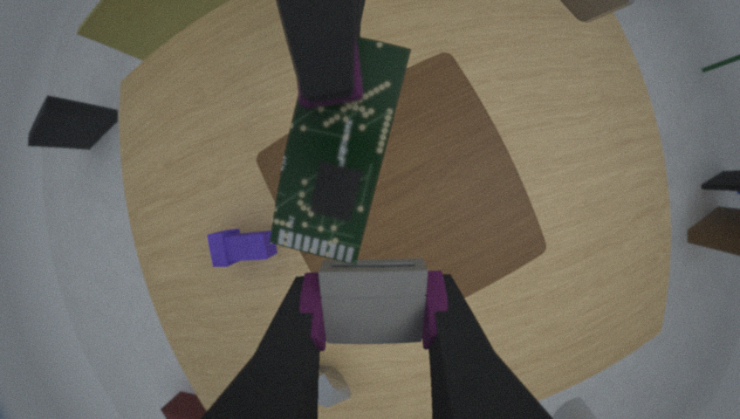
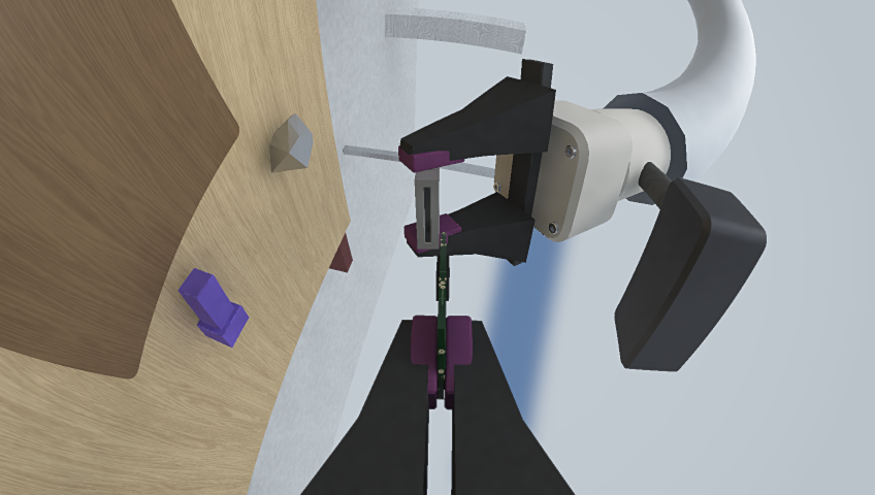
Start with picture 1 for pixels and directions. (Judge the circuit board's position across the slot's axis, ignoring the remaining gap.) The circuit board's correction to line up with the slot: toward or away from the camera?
Away
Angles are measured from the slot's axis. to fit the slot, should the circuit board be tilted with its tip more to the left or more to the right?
right
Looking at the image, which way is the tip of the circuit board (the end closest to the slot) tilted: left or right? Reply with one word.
left
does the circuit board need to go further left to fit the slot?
no
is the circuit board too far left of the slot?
yes
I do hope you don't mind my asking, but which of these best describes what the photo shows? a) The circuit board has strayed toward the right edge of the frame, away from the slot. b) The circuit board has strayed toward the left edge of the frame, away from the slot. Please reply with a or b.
b
